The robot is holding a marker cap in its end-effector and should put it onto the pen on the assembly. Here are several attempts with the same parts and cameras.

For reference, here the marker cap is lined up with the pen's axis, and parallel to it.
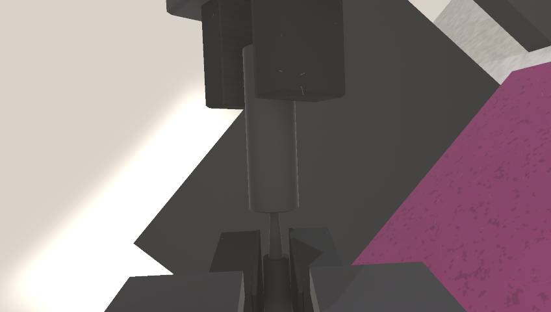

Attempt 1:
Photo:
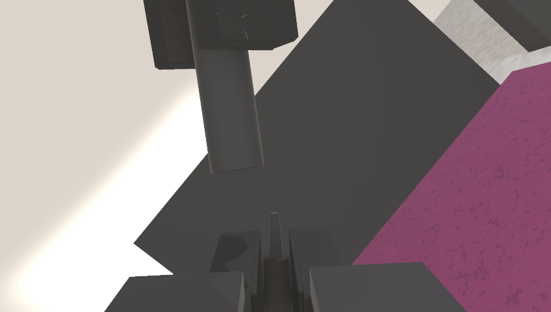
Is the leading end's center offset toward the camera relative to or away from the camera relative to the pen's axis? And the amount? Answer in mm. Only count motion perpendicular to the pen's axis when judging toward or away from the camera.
6 mm toward
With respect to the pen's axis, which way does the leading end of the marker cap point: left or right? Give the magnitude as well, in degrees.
6 degrees right
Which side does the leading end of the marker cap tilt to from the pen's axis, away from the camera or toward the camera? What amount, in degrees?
1 degree toward
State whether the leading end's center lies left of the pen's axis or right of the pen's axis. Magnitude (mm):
8 mm left

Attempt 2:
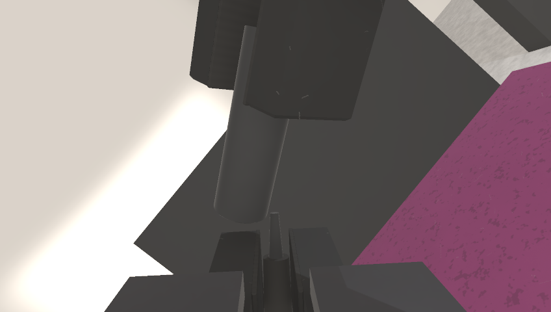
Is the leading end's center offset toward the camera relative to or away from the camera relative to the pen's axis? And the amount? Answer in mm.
7 mm toward
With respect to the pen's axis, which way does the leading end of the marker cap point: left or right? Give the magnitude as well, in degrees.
13 degrees left
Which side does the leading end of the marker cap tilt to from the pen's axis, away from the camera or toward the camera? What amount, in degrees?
17 degrees away
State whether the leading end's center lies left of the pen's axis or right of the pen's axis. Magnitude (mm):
8 mm left
